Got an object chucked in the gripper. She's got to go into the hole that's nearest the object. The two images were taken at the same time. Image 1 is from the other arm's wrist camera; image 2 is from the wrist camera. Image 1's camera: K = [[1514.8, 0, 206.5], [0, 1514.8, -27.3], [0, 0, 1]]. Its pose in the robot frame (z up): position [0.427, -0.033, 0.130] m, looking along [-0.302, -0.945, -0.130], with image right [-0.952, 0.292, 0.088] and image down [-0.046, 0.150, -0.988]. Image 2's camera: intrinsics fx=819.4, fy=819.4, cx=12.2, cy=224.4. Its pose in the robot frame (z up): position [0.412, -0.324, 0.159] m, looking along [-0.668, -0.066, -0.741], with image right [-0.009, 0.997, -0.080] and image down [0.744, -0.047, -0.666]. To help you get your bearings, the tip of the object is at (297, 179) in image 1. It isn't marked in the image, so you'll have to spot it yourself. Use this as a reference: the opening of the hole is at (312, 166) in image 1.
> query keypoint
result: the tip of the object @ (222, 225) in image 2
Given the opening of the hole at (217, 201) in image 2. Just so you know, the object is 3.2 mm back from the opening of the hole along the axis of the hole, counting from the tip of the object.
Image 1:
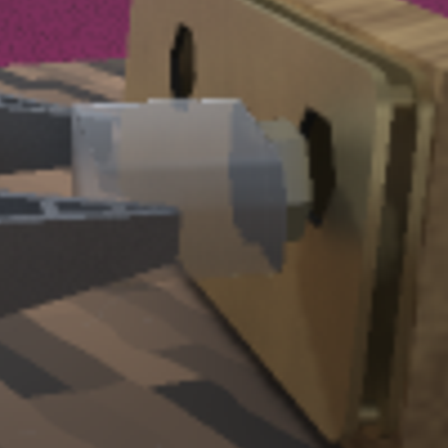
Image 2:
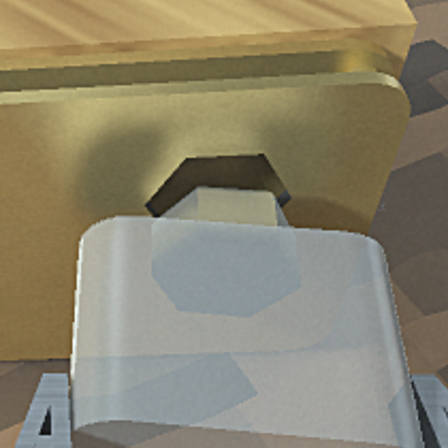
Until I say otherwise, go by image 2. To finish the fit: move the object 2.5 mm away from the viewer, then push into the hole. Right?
Not yet. That move goes the wrong way. Tilt the object's tail end 6.8° to the right and 3.4° toward the viewer, pivoting on its tip. Turn it 4.2° anticlockwise, as seen from its tail end. Shift the object 2.5 mm toward the viewer. Then guide it straight in.
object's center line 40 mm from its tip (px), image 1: (90, 190)
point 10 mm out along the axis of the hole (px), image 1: (264, 166)
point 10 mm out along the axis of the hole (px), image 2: (227, 247)
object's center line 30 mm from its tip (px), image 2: (232, 390)
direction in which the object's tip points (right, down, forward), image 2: [0.10, -0.80, 0.59]
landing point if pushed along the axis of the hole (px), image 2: (219, 211)
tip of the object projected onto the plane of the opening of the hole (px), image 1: (312, 179)
